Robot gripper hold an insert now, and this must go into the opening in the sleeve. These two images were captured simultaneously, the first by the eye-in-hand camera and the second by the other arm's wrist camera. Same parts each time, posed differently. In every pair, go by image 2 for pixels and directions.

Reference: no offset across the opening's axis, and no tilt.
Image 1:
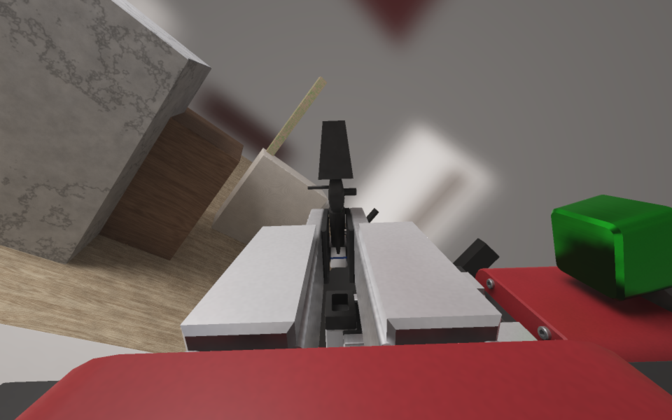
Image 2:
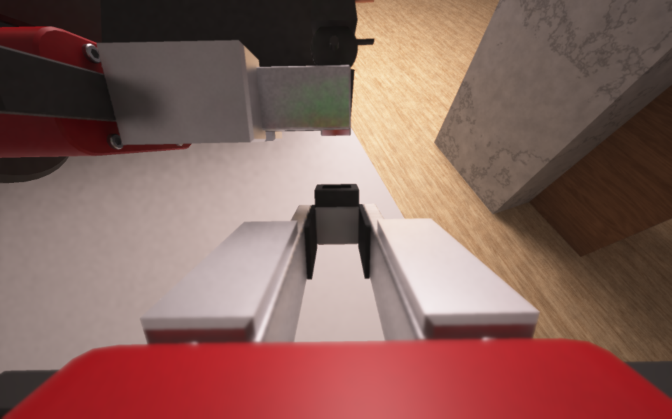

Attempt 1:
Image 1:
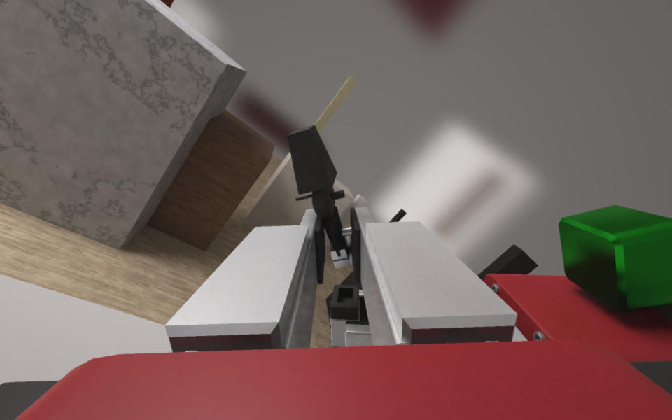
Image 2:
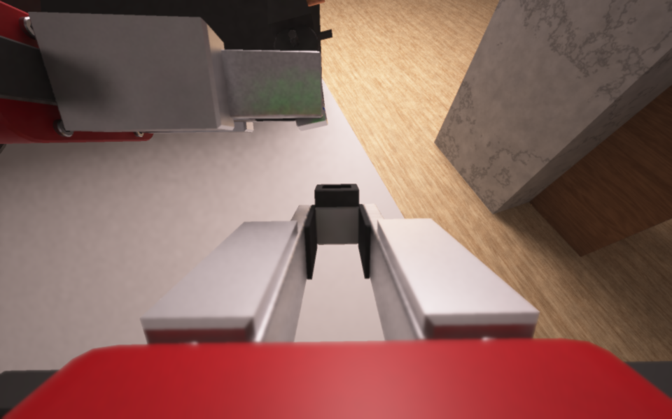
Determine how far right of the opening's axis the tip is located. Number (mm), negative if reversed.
-8.8

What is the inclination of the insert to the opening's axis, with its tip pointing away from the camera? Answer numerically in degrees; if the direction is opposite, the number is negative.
-13.7

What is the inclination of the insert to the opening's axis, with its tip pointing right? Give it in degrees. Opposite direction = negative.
9.9

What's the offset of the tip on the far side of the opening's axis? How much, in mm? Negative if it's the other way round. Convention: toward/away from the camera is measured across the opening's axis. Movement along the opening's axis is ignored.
-0.5

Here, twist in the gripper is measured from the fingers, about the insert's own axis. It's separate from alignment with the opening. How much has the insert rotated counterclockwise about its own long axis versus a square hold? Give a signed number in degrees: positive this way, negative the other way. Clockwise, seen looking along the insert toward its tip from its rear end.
-6.8

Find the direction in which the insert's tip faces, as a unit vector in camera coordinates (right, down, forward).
[0.20, 0.98, 0.05]

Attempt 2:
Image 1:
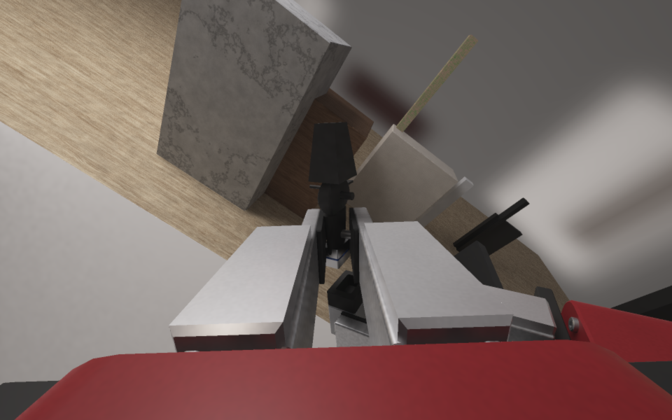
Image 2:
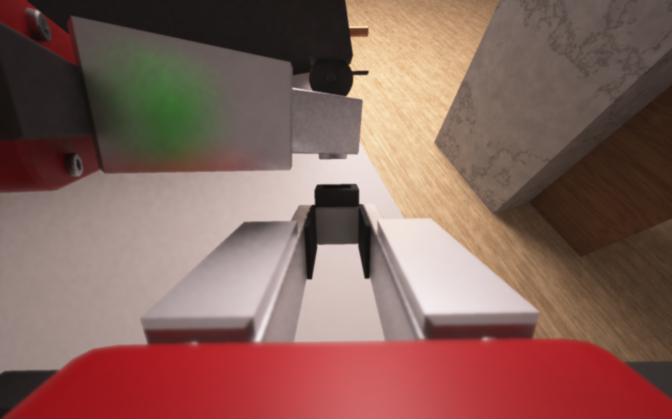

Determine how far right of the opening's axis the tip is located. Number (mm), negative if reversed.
-1.4

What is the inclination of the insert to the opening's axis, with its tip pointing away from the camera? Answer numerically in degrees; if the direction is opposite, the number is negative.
1.7

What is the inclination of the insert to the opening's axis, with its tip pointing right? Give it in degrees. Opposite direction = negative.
-0.1

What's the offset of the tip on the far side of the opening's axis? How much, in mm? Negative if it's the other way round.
4.3

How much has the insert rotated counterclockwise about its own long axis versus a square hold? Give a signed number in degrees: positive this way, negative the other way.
-28.6

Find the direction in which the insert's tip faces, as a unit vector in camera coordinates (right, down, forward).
[0.02, 0.95, 0.31]

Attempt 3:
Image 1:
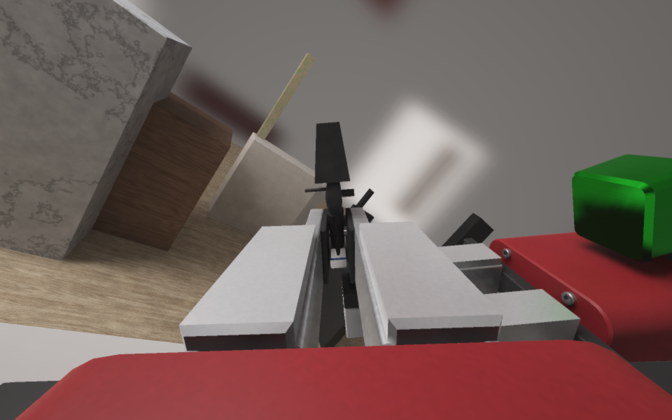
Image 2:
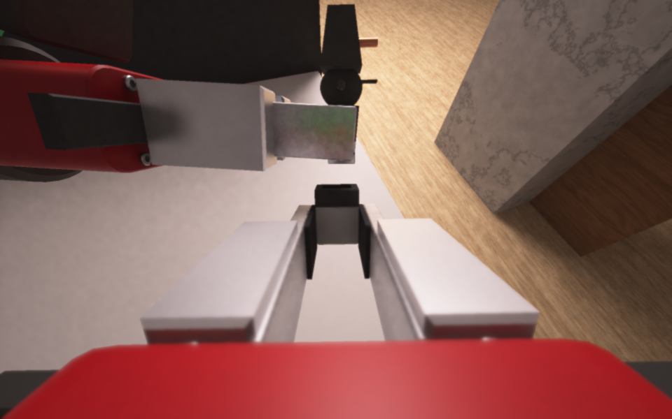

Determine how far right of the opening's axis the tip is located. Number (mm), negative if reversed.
2.2

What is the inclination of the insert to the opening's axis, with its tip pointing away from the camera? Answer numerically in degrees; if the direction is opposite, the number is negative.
0.2

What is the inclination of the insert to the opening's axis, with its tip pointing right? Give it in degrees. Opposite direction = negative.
-0.6

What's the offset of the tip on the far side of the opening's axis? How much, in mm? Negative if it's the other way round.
7.1

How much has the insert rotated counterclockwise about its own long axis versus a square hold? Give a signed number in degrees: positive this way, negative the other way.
0.1

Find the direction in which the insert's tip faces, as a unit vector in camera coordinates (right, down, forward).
[0.01, 0.96, 0.29]

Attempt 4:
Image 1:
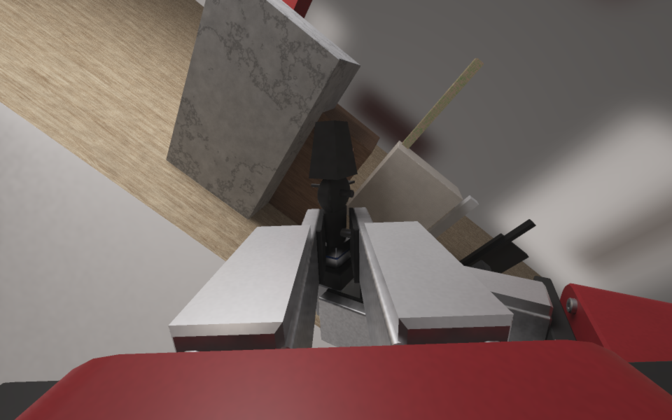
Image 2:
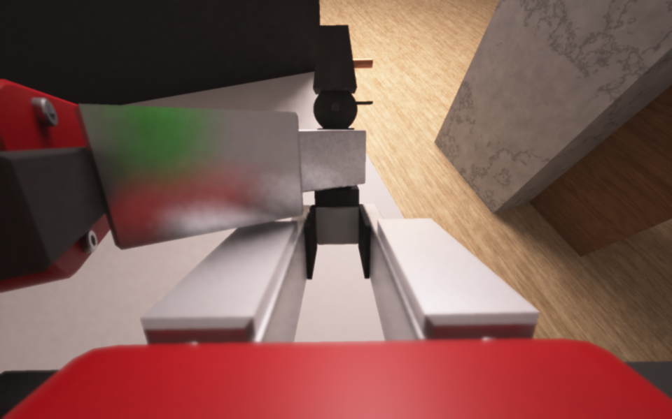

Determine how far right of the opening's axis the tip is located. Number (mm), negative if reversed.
0.0

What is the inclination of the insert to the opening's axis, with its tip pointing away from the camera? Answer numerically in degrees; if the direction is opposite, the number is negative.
-0.3

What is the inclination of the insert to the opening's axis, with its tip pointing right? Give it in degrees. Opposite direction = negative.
0.0

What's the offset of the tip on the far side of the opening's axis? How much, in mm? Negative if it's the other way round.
0.0

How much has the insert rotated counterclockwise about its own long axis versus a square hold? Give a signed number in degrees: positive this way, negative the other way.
-31.6

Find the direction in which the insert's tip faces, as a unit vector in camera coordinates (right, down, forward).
[0.02, 0.96, 0.28]
